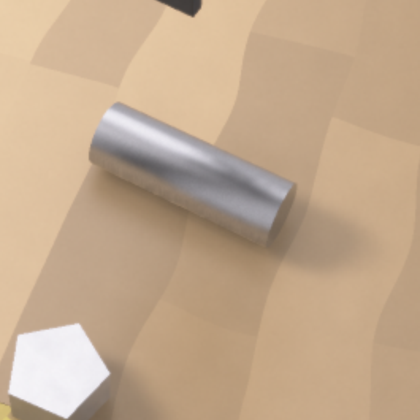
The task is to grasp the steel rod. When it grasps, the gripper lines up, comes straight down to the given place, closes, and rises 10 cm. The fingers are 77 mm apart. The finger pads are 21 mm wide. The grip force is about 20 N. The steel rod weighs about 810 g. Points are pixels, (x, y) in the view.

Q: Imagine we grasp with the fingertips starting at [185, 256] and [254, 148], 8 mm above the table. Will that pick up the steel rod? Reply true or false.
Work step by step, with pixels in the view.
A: Way in: clear.
The fingers overlap it by 28 mm from their tips.
Width at the pads: 35 mm
Once gripped, the pads press on it head-on.
Weight: about 810 g
Center of mass: [191, 173], 18 mm horizontally from the middle of where it's gripped
The pads can hold that.
Answer: true
